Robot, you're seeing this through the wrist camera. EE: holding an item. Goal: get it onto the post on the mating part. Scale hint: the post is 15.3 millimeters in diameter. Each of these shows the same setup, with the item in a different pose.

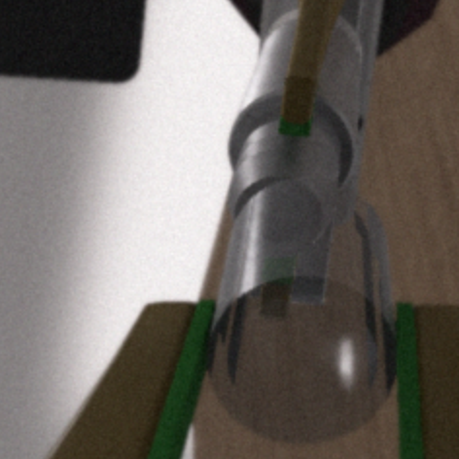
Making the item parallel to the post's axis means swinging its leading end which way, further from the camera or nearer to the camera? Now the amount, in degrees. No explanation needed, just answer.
Further, 1°

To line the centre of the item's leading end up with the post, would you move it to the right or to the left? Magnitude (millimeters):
Left, 5 mm
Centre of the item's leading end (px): (308,248)
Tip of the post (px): (278,217)
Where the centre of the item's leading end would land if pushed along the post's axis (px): (312,217)

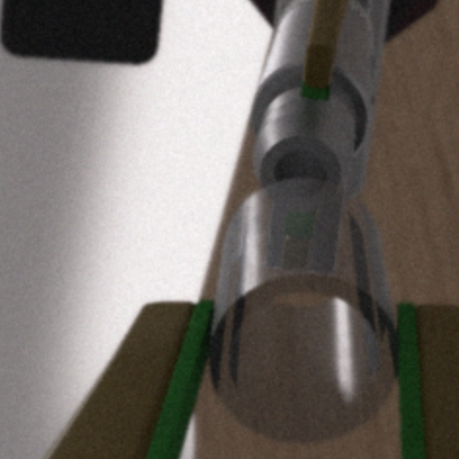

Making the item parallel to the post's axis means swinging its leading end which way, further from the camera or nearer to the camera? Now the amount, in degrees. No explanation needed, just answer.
0°

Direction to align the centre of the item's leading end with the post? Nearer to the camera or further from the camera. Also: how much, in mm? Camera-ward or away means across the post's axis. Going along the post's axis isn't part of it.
Nearer, 1 mm

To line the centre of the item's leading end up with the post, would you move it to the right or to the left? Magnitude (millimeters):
Left, 2 mm
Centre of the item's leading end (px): (302,250)
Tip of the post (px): (300,174)
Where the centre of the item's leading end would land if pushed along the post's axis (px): (312,183)
